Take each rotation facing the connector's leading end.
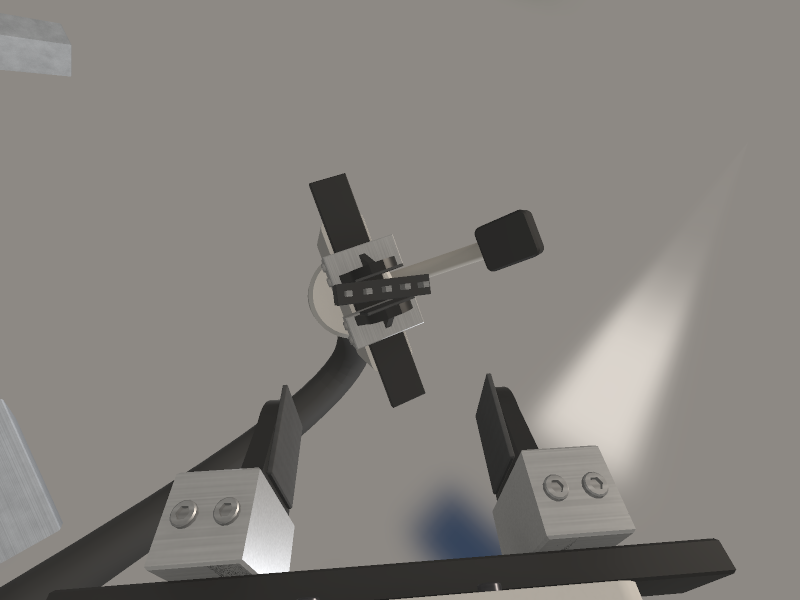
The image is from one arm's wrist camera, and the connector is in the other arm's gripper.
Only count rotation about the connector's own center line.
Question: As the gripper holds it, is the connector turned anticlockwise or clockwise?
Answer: clockwise
